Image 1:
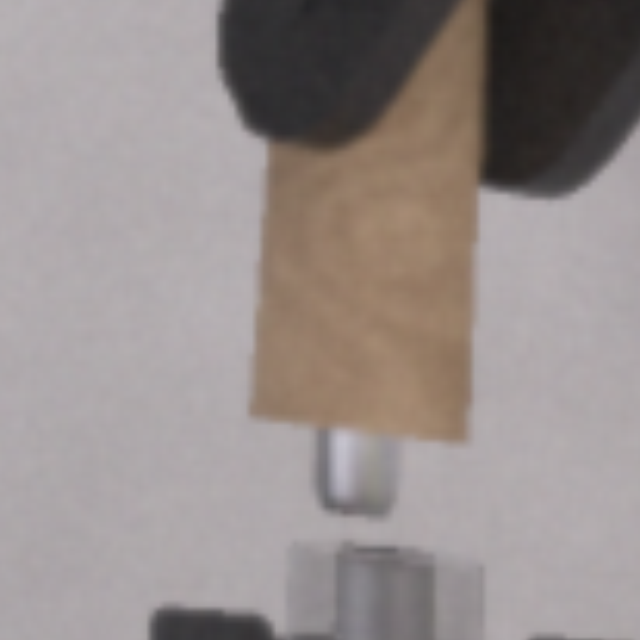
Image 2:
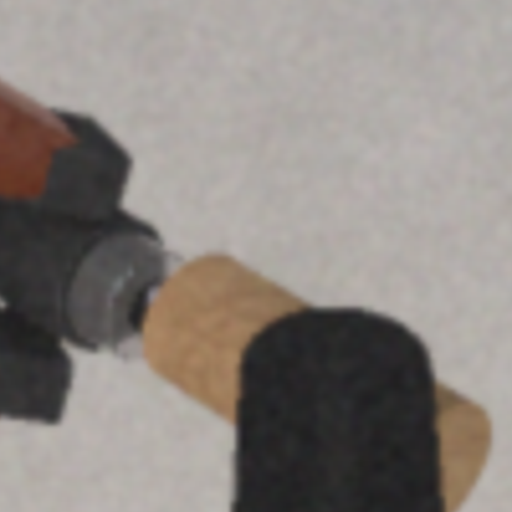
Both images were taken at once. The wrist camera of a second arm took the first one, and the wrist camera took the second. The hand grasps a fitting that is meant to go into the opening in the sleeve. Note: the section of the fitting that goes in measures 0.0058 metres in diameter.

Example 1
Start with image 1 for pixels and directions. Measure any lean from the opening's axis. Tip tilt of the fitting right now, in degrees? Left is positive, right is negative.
+2°
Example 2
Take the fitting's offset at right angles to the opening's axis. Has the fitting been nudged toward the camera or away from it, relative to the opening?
Toward it
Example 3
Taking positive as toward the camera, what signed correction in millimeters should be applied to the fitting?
-1.8 mm
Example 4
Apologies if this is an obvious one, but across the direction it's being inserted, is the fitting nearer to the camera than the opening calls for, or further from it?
nearer
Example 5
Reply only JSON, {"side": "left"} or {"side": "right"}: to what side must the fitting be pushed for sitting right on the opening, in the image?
{"side": "right"}
